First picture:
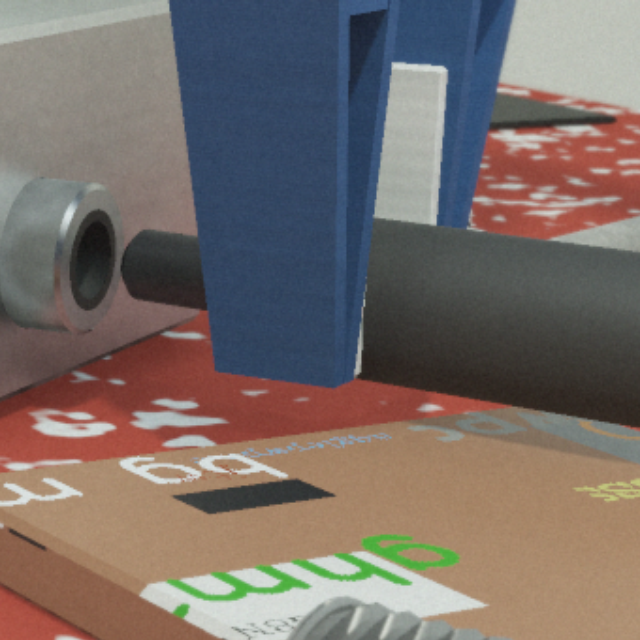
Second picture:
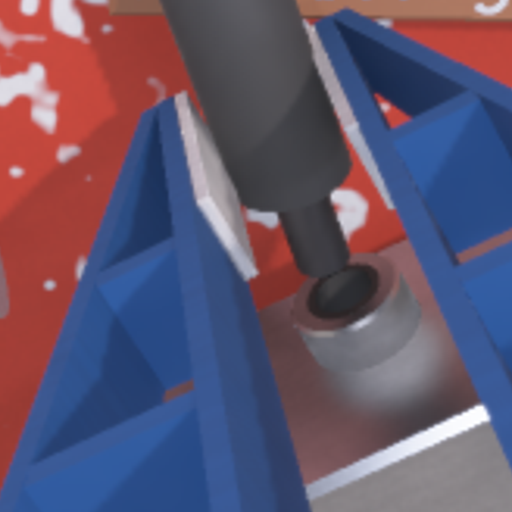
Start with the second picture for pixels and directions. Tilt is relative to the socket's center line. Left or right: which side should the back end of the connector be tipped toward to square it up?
Left
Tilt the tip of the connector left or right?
Right
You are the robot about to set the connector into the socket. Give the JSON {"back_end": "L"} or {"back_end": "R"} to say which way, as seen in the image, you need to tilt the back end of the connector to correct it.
{"back_end": "L"}
